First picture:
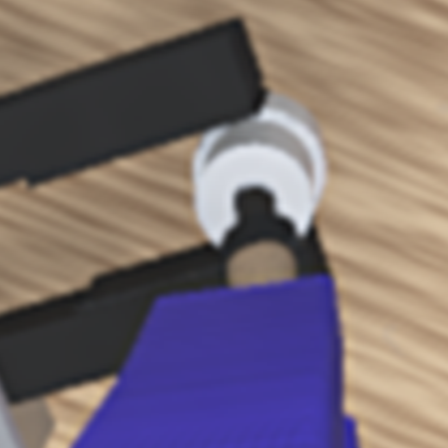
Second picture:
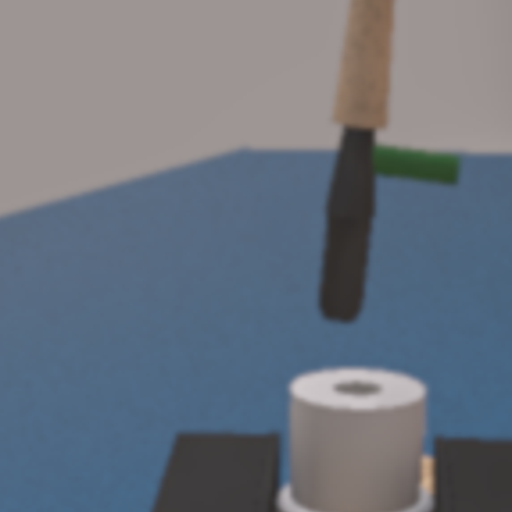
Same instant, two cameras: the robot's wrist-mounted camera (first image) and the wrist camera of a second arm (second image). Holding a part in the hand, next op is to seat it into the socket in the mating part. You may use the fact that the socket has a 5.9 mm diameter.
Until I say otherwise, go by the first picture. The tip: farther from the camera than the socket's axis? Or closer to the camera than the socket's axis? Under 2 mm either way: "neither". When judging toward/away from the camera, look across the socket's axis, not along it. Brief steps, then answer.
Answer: The first picture: tip at (254,200), socket at (254,201)
The second picture: tip at (338,319), socket at (358,388)
Let g be the gap along the axis, d the offset away from the first picture's camera, and s the offset to the right in the first picture
s ≈ 0.0 mm
In the first picture it looks -0.2 mm out along the axis: 0.3 g + 0.95 d = -0.2
In the second picture it looks 7.8 mm out along the axis: 0.96 g - 0.14 d + 0.25 s = 7.8
Solving: g = 7.7 mm, d = -2.7 mm
Answer: closer

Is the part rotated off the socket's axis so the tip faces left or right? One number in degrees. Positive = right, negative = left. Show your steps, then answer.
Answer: Tip at (254,200)
20 mm back along its center line: (260,263)
If it were straight, that would be at (245,252)
The difference has a component of 16.4 px right
At about 8.82 px/mm, that's 16.4 / 8.82 = 1.9 mm
Its tail end leans asin(1.9 / 20) = 5° that way, so its tip points left
Answer: -5

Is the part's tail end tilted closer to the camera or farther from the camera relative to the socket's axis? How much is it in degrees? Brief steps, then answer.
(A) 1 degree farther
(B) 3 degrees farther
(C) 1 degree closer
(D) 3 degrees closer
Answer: Tip at (254,200)
20 mm back along its center line: (260,263)
If it were straight, that would be at (245,252)
The difference has a component of 7.9 px farther from the camera
At about 8.31 px/mm, that's 7.9 / 8.31 = 1.0 mm
Its tail end leans asin(1.0 / 20) = 3° that way, so its tip points closer to the camera
Answer: B
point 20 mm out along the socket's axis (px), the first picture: (245,252)
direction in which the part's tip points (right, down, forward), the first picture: [-0.07, -0.43, 0.90]
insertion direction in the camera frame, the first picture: [0.01, -0.37, 0.93]
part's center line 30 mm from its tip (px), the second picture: (367,50)
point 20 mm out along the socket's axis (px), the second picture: (361,216)
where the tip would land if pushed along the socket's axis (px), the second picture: (337,384)
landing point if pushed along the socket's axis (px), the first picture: (258,182)
